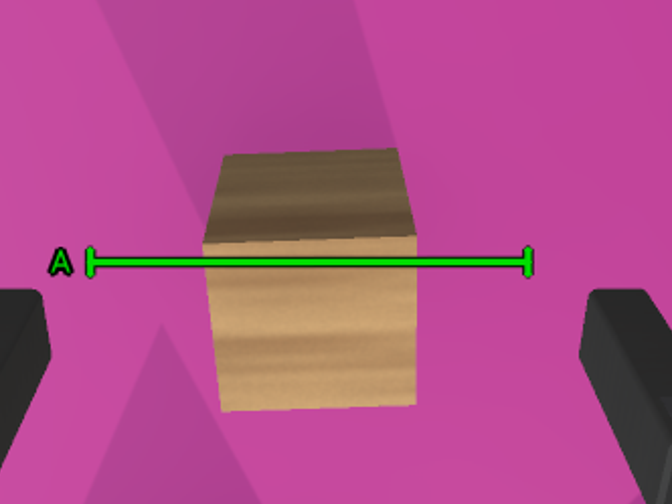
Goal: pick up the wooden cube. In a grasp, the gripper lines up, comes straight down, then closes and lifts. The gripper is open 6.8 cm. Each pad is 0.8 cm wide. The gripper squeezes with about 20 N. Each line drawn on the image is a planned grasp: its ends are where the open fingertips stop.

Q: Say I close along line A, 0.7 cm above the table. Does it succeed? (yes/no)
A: yes
